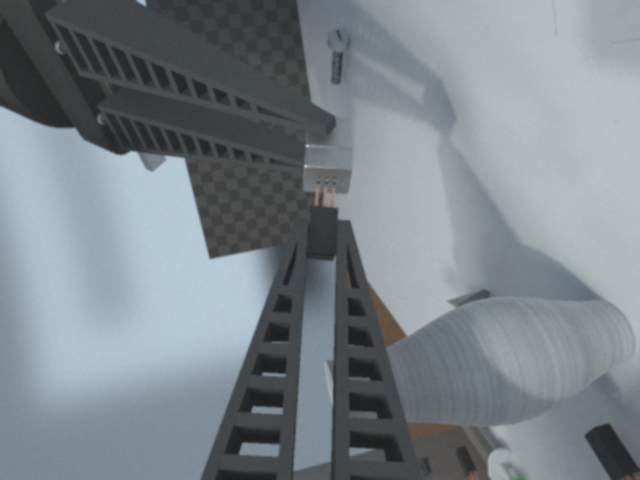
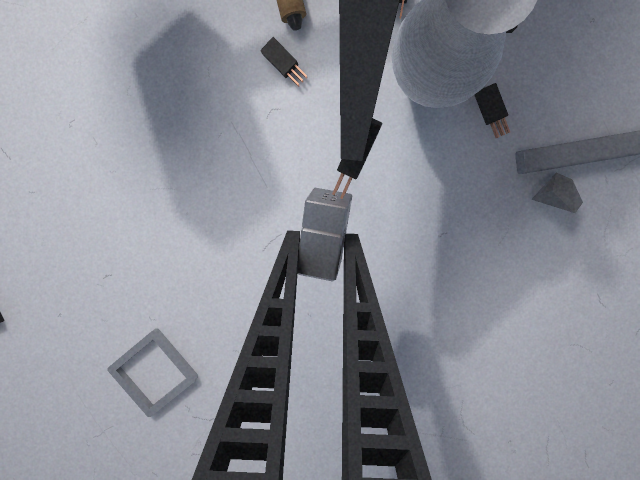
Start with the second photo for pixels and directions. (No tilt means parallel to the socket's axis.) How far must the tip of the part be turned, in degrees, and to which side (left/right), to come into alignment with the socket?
14 degrees, right
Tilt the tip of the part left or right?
Right
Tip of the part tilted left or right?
Left
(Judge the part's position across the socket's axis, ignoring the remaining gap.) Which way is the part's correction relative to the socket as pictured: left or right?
Left
